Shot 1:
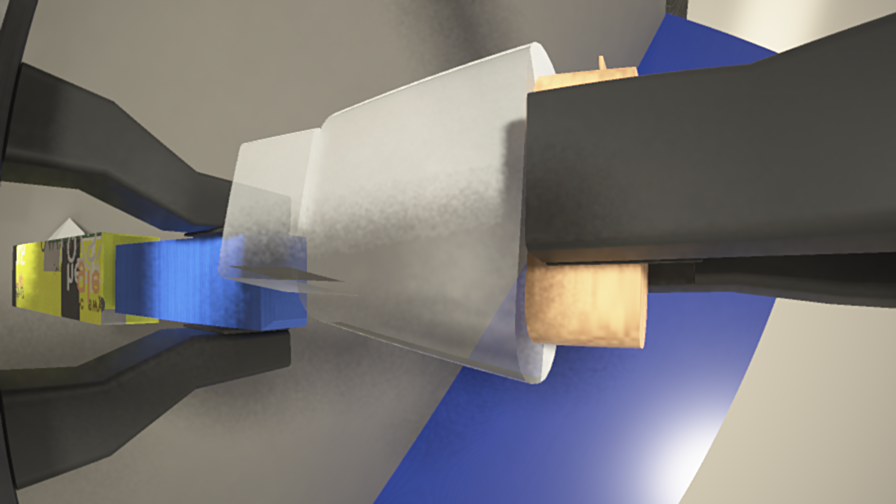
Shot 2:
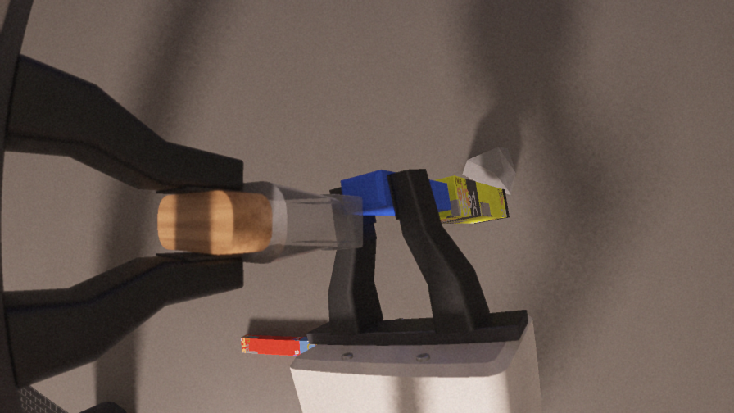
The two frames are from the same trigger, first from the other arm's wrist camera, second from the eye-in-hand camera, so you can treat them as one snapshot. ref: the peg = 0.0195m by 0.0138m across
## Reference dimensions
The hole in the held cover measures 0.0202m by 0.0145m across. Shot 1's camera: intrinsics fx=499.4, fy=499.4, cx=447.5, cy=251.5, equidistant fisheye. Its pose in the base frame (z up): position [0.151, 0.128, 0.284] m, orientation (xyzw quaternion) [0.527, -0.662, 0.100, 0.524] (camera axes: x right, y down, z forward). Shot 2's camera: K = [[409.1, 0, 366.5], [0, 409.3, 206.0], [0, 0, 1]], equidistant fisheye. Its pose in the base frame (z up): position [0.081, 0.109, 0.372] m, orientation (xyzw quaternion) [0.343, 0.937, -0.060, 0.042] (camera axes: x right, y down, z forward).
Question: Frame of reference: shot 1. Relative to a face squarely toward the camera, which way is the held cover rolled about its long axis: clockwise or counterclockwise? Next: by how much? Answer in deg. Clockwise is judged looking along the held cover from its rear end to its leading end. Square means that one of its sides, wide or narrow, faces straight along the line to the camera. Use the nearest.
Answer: 17 deg clockwise
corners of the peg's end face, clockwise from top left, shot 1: (275, 242), (307, 245), (307, 317), (274, 320)

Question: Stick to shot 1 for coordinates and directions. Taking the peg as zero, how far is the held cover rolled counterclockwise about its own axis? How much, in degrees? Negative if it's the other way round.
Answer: -9

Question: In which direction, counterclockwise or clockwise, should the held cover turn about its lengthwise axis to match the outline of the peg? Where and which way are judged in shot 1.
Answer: counterclockwise
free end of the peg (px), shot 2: (359, 192)

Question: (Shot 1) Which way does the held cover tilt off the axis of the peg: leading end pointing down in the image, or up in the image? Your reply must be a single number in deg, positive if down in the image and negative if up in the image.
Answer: -1
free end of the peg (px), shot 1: (291, 281)

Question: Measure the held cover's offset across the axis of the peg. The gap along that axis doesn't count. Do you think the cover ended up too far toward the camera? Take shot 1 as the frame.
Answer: Yes

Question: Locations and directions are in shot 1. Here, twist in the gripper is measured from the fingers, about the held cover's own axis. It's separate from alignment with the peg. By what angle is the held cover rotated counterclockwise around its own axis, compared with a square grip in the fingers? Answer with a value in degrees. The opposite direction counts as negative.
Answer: 0
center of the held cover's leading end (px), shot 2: (336, 222)
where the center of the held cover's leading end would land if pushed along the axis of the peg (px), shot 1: (258, 220)
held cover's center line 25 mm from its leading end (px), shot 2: (293, 222)
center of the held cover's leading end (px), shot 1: (264, 220)
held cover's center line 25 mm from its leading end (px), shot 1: (371, 213)

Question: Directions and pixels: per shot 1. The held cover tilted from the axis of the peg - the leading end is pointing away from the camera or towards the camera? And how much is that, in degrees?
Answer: 1 deg away

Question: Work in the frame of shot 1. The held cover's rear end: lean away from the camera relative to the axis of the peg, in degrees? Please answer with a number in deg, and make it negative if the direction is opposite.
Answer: -1
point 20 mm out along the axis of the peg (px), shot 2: (326, 188)
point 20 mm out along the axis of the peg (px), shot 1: (371, 281)
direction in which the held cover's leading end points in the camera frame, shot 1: [-0.90, 0.00, 0.44]
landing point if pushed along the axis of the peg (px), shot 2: (339, 222)
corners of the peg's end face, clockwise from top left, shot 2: (341, 184), (374, 175), (378, 200), (345, 208)

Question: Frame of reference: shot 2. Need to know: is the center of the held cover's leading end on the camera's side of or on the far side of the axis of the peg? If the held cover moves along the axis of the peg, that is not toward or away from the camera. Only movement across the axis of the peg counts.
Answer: far side

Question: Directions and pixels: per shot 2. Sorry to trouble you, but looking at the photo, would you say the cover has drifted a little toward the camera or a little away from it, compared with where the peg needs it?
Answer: away
